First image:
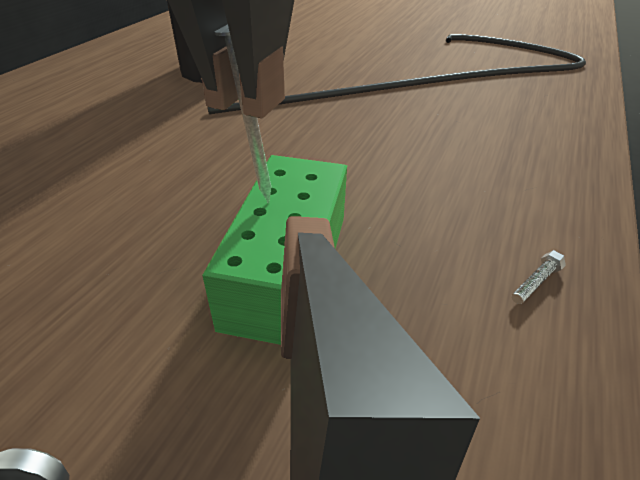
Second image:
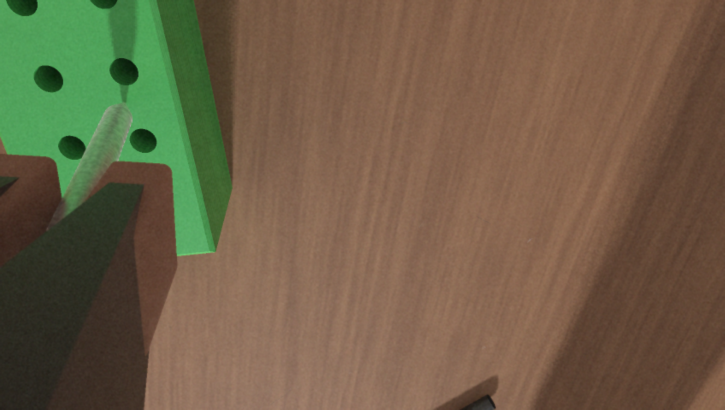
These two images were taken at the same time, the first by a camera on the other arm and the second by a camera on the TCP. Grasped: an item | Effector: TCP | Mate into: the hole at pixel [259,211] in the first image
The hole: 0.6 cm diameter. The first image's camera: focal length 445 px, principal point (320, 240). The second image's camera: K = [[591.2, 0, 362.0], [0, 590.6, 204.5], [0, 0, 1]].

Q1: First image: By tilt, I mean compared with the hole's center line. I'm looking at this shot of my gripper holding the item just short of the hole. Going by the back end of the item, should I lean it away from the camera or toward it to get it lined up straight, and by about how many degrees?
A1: Toward the camera, 3°
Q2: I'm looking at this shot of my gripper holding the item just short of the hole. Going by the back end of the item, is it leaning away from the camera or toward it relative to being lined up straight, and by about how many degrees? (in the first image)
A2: Away from the camera, 3°
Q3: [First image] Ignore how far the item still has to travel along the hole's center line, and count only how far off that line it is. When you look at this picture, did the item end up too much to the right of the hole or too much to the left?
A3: right
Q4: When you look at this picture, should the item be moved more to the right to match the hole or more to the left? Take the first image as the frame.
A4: left
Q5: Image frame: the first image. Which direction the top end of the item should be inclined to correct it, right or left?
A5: It should be inclined to the right.
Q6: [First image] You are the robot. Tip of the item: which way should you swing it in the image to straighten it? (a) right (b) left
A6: b
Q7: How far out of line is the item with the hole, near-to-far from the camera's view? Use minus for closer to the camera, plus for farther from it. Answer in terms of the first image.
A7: +5.9 mm
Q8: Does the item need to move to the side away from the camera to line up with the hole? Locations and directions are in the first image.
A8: No
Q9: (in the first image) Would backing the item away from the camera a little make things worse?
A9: Yes
